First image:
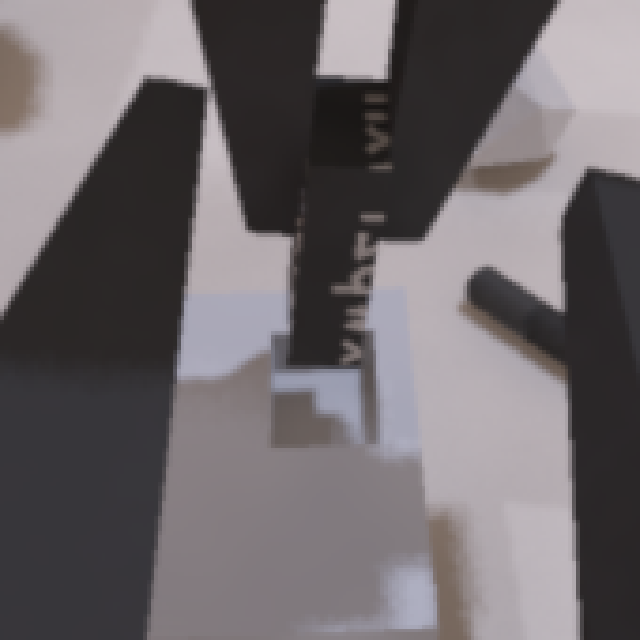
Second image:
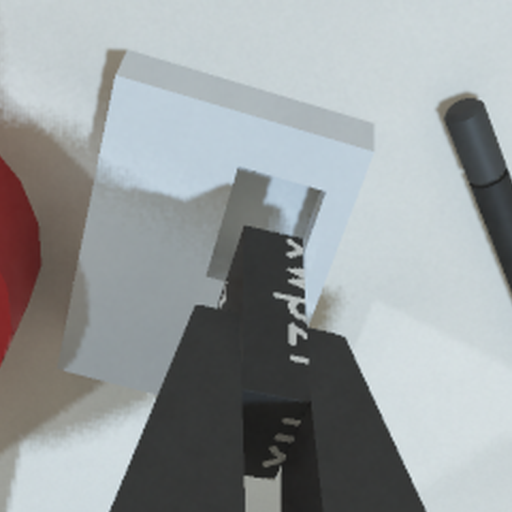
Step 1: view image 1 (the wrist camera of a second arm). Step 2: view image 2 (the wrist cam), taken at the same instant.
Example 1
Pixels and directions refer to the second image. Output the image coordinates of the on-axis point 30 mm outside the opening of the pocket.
[248, 337]
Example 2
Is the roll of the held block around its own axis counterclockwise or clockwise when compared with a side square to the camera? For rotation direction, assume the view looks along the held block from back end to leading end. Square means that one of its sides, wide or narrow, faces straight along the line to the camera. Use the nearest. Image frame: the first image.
counterclockwise
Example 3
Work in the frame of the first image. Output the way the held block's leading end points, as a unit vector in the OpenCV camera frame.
[-0.13, 0.74, 0.66]
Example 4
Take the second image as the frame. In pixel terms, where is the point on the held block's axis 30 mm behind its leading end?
[258, 403]
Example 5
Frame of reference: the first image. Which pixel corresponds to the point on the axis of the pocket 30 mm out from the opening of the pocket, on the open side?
[319, 224]
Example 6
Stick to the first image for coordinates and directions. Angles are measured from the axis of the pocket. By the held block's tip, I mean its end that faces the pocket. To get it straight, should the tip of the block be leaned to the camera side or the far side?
Lean it 5° to the camera side.
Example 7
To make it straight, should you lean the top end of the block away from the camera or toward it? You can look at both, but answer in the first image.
away
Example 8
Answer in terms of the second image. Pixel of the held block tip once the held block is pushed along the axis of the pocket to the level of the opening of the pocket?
[264, 233]
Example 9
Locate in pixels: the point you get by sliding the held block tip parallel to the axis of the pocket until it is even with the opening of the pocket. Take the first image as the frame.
[324, 383]
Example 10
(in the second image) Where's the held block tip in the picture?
[258, 271]
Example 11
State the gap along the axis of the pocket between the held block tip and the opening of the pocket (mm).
12 mm
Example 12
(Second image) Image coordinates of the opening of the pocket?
[264, 235]
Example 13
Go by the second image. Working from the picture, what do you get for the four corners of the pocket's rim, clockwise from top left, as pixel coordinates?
[238, 166], [326, 191], [287, 299], [205, 276]
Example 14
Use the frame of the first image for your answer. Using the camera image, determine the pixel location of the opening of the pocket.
[324, 386]
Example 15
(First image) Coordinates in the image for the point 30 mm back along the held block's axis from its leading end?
[343, 159]
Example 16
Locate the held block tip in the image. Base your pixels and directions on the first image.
[322, 320]
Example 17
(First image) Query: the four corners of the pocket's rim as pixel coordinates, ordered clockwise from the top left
[271, 333], [374, 329], [382, 444], [269, 448]
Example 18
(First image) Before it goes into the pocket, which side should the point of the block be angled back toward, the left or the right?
It should be angled back toward the right.
